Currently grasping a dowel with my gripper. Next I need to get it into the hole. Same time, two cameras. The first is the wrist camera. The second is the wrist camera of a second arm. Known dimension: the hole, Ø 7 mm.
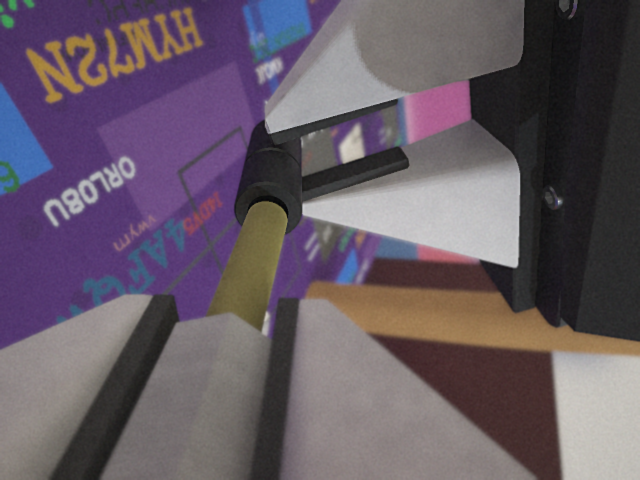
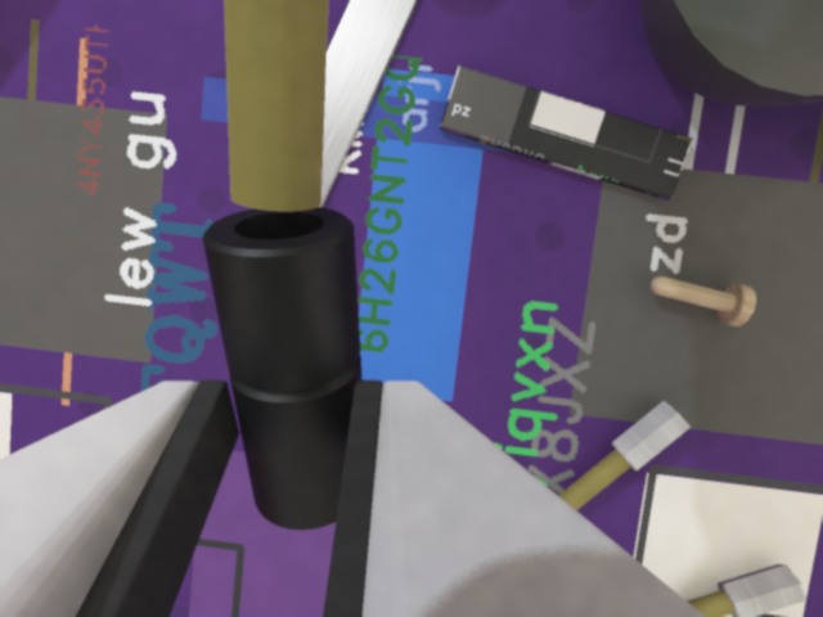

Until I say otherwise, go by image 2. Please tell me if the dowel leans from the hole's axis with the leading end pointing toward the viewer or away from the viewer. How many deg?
toward, 2 deg

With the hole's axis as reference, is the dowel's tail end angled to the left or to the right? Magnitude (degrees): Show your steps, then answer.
Leading end at (276, 200)
10 mm back along its center line: (277, 58)
If it were straight, that would be at (259, 57)
The difference has a component of 17.9 px to the right
At about 14.8 px/mm, that's 17.9 / 14.8 = 1.2 mm
Its tail end leans asin(1.2 / 10) = 7° that way, so its leading end points to the left
So: right, 7 deg
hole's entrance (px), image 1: (268, 212)
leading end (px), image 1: (267, 219)
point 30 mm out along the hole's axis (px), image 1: (250, 362)
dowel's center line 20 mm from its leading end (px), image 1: (241, 299)
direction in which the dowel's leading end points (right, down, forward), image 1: [0.05, -0.55, 0.84]
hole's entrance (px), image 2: (279, 224)
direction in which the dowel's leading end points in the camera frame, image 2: [-0.11, 0.91, 0.41]
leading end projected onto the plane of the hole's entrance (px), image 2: (279, 224)
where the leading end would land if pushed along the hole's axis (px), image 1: (268, 212)

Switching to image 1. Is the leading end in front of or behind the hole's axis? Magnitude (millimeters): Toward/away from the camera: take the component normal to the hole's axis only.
0.0 mm

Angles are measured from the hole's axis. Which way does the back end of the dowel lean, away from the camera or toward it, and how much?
Toward the camera, 4 degrees.
